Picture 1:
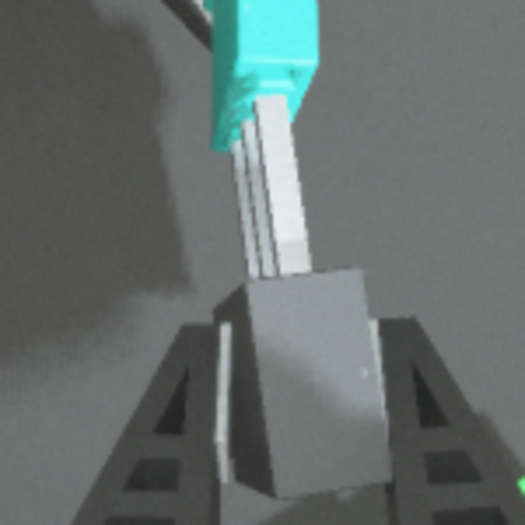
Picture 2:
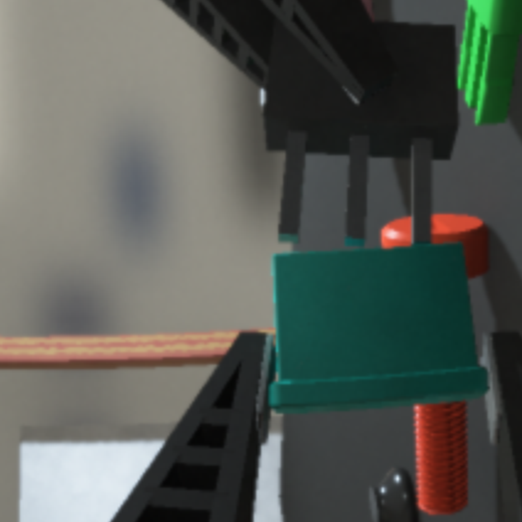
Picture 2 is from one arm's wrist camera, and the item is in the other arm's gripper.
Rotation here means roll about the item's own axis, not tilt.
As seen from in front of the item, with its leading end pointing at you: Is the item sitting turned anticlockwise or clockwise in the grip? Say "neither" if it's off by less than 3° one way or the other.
anticlockwise
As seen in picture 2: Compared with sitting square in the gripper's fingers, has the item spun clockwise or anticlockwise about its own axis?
anticlockwise
